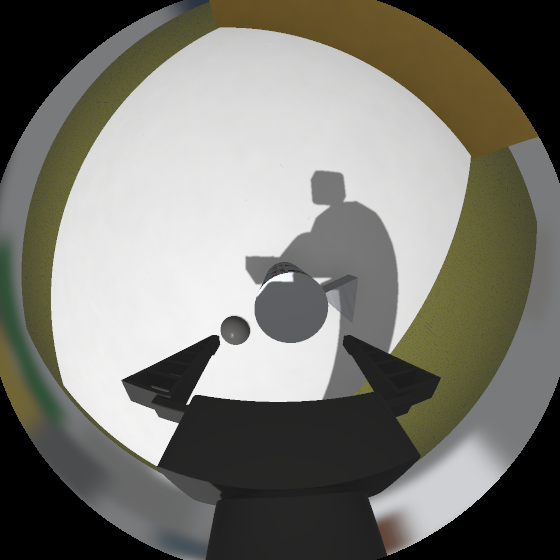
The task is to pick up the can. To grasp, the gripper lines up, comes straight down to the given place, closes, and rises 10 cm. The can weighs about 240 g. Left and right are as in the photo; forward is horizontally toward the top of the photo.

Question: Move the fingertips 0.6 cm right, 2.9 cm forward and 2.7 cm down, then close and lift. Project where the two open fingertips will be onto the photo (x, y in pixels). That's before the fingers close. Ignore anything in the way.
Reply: (231, 300) and (342, 301)

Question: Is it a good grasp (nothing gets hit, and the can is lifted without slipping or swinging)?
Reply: Yes.

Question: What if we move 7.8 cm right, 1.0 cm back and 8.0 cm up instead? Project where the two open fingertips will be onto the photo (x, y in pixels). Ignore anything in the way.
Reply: (331, 422) and (460, 380)

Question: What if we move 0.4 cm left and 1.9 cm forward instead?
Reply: (213, 320) and (341, 321)

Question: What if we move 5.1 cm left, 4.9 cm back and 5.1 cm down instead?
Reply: (197, 353) and (282, 358)

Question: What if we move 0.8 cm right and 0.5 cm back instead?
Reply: (228, 345) and (350, 344)
